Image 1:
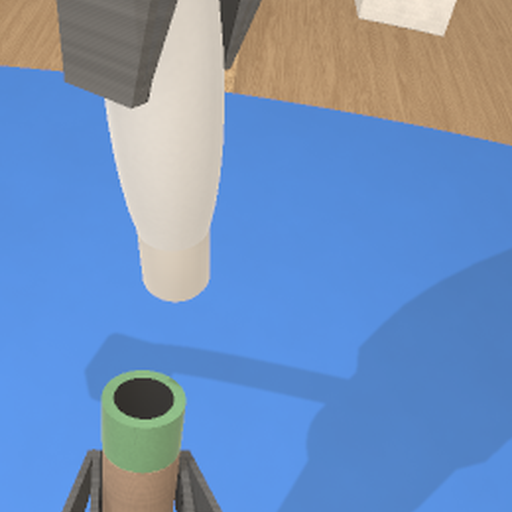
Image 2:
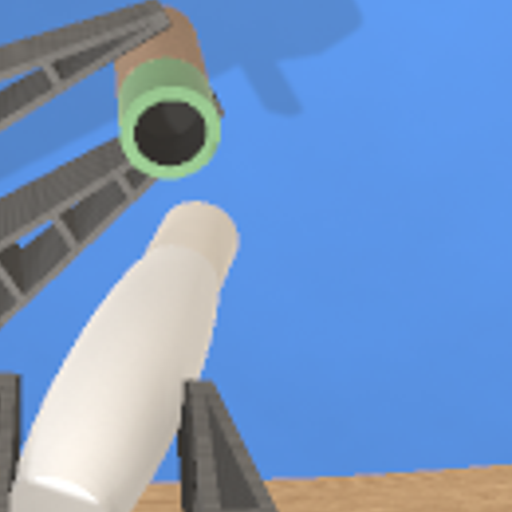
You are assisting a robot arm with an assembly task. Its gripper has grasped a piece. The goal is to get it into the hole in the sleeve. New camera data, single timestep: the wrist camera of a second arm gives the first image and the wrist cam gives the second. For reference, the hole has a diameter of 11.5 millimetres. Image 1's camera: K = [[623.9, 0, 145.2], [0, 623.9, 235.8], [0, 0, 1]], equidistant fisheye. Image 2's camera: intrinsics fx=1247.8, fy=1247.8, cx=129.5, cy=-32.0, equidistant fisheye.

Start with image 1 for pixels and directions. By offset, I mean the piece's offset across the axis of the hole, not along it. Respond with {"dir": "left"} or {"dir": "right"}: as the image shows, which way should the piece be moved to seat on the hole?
{"dir": "left"}
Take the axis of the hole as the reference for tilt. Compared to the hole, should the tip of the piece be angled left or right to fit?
Left.
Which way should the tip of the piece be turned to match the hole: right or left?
Left
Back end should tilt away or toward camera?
away
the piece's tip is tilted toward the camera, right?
no
